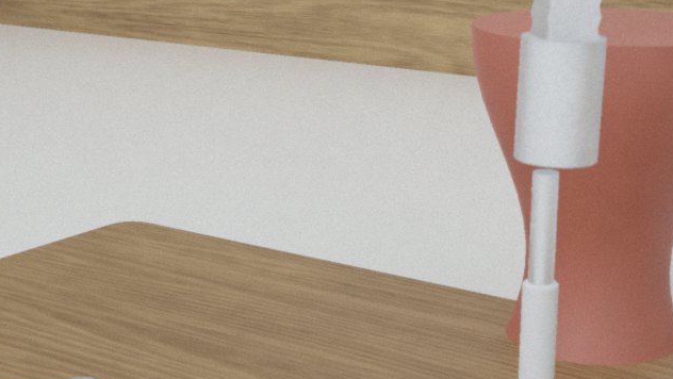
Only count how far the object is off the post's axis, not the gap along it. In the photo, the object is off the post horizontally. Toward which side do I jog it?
The left side
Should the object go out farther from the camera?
Yes
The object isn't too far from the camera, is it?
No, it isn't.
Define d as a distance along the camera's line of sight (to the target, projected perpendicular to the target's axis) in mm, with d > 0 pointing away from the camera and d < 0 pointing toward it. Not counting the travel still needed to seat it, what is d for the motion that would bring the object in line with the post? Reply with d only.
36
